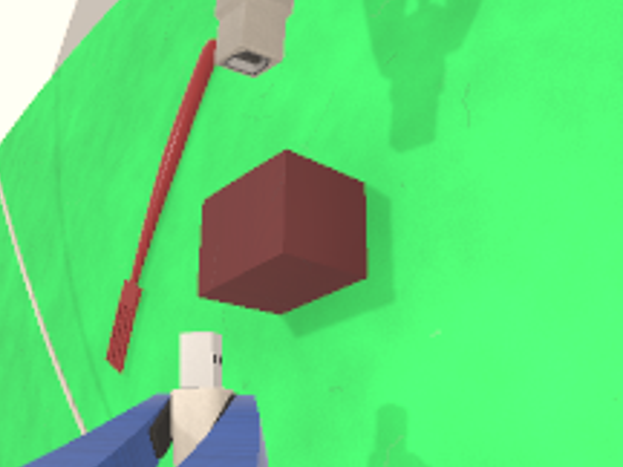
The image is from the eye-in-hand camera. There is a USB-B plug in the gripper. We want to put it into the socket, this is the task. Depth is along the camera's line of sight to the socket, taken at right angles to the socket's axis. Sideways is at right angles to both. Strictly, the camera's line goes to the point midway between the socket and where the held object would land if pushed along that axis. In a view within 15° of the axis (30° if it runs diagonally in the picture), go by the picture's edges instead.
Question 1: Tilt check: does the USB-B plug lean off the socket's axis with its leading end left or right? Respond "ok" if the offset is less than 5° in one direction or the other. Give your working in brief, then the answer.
Leading end at (202, 333)
20 mm back along its center line: (204, 426)
If it were straight, that would be at (204, 426)
The difference has a component of 0.0 px right
At about 4.52 px/mm, that's 0.0 / 4.52 = 0.0 mm
Its back end leans asin(0.0 / 20) = 0° that way
=> ok
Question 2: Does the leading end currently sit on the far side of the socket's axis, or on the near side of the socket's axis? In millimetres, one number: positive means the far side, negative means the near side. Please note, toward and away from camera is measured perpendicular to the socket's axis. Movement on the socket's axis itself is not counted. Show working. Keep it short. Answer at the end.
Leading end at (202, 333), socket at (248, 62)
Gap along the axis ≈ 67.2 mm
Pushed straight in, it lands at (217, 57)
Its miss has a component of 3.6 px to the near side
Scale that way ≈ 2.0 px/mm
Offset = 3.6 / 2.0 = 1.8 mm
=> -1.8
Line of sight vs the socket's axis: 60°
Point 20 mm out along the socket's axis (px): (242, 135)
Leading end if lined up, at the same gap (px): (236, 334)
